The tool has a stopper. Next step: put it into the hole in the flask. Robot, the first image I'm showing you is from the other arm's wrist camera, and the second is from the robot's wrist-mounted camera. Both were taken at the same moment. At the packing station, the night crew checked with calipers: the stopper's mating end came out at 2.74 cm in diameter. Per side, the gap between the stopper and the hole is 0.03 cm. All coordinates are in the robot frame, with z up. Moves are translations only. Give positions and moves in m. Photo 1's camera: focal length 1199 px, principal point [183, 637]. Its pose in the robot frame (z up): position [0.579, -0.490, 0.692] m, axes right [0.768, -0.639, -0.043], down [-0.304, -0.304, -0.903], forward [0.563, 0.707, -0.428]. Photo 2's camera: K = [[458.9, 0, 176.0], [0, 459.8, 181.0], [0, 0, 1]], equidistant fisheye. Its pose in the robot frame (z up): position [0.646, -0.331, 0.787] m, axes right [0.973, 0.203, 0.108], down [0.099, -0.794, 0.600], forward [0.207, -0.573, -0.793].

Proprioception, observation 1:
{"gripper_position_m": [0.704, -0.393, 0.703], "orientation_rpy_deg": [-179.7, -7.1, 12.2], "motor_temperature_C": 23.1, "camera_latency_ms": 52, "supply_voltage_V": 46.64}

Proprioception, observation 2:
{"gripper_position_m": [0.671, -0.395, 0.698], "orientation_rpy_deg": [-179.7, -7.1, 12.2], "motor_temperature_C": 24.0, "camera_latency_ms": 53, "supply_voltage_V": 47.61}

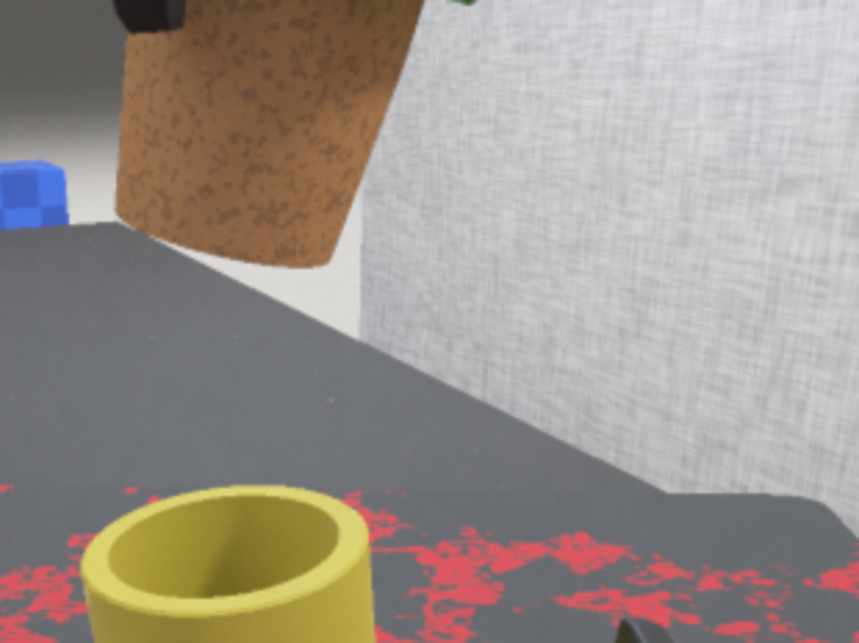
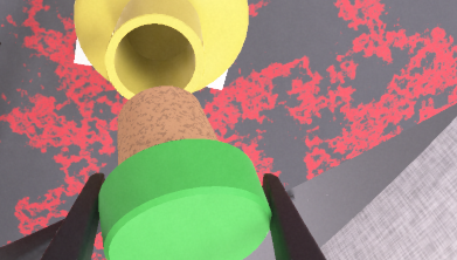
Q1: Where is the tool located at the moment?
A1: [0.671, -0.395, 0.698]
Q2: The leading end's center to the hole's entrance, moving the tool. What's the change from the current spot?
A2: [0.001, 0.002, -0.036]
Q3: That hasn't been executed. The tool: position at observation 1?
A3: [0.704, -0.393, 0.703]
